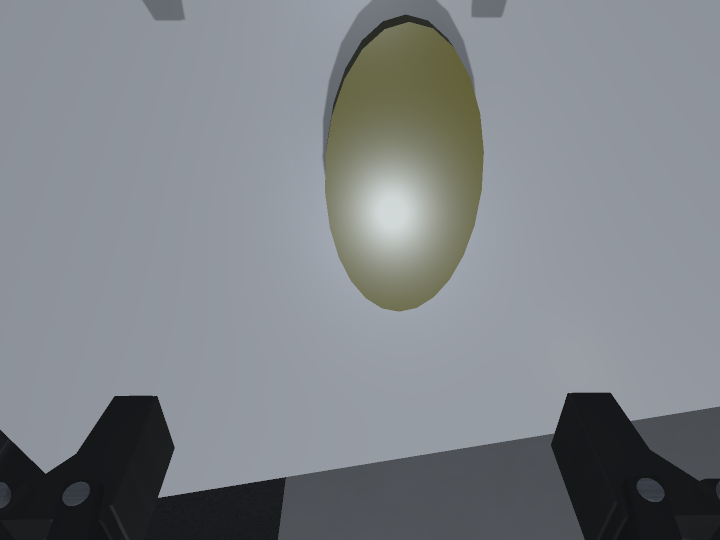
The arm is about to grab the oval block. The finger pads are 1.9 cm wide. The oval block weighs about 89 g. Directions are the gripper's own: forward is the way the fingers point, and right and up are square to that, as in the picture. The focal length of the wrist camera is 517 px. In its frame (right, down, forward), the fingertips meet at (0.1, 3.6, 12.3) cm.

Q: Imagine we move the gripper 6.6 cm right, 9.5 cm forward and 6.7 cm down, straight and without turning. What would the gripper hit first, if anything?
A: Nothing

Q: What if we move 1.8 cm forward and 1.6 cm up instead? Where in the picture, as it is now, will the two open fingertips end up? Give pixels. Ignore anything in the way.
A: (175, 322) and (548, 319)

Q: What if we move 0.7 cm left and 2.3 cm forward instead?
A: (164, 355) and (504, 353)

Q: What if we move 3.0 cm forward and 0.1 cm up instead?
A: (198, 333) and (525, 330)

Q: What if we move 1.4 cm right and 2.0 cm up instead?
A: (209, 361) and (642, 357)

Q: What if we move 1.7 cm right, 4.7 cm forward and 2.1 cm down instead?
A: (272, 350) and (550, 348)

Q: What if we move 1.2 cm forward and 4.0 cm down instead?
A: (208, 475) and (517, 473)

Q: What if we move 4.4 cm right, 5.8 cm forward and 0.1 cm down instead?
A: (353, 280) and (635, 278)
